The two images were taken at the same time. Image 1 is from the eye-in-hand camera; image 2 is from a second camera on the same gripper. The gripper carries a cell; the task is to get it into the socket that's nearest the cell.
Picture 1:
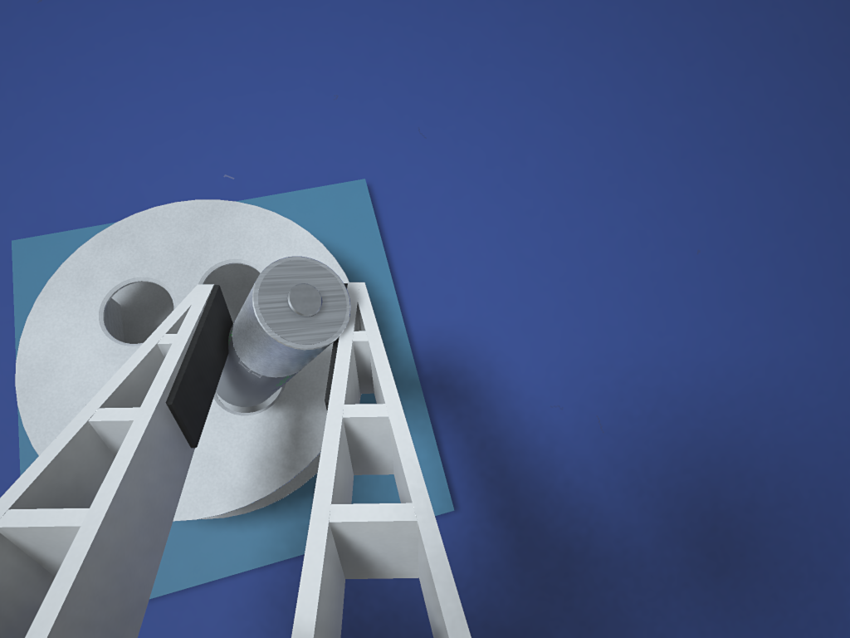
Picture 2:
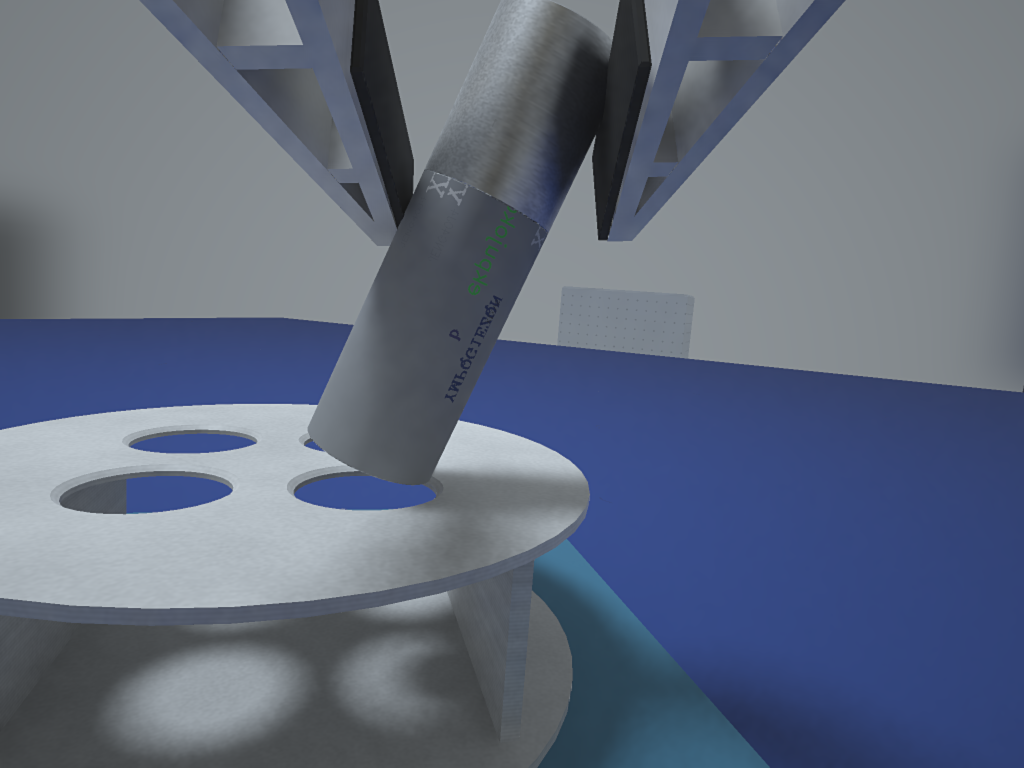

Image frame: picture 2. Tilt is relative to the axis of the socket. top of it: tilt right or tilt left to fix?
left

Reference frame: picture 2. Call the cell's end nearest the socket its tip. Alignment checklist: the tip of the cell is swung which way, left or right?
left
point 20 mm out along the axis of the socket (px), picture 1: [233, 362]

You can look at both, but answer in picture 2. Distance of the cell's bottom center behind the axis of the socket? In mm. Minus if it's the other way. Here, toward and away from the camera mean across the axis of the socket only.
-0.1
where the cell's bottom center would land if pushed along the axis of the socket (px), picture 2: [368, 485]
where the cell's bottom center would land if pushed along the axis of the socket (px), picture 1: [248, 378]
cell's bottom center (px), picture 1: [245, 374]
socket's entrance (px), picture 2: [367, 485]
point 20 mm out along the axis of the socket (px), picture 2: [372, 362]
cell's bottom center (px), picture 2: [369, 453]

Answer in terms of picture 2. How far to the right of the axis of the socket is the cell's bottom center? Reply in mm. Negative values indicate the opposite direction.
0.2
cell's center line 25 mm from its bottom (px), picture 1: [261, 354]
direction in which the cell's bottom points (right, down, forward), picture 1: [-0.45, 0.31, 0.84]
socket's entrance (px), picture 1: [248, 378]
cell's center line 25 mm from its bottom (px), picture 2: [435, 312]
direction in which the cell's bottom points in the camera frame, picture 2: [-0.44, 0.89, 0.11]
